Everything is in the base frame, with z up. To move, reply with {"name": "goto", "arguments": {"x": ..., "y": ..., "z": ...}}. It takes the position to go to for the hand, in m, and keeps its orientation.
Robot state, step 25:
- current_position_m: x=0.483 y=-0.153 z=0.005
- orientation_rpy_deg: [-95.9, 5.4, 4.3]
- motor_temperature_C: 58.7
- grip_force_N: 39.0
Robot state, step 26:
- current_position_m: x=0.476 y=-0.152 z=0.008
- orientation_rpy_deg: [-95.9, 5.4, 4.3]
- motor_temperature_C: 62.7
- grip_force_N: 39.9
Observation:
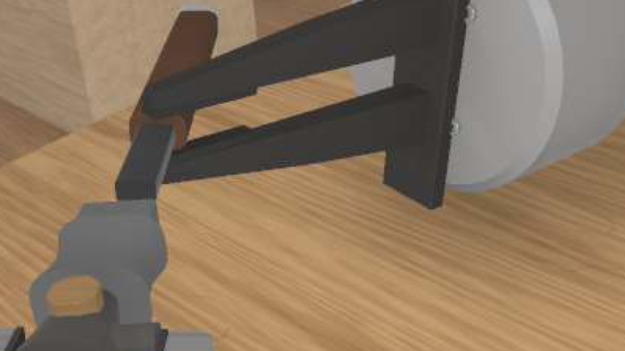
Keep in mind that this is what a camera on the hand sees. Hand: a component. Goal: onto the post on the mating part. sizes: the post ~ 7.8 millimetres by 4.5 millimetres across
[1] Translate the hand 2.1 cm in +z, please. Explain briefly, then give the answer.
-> Now at x=0.476 y=-0.152 z=0.008
Move by x=0.000 y=0.000 z=0.021
x: 0.476 + 0.000 = 0.476
y: -0.152 + 0.000 = -0.152
z: 0.008 + 0.021 = 0.029
So: {"name": "goto", "arguments": {"x": 0.476, "y": -0.152, "z": 0.029}}
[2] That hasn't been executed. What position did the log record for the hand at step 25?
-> x=0.483 y=-0.153 z=0.005
